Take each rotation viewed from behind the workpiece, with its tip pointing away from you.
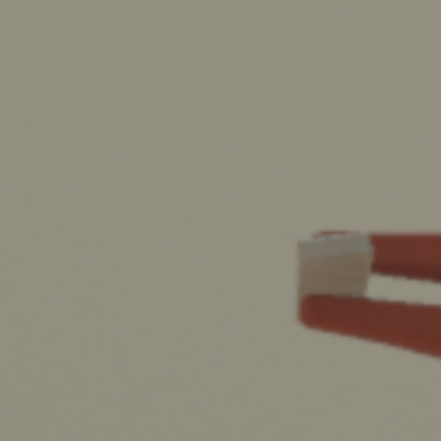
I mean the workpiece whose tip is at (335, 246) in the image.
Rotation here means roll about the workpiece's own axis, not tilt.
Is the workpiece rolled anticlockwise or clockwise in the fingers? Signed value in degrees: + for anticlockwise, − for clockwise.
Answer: -11
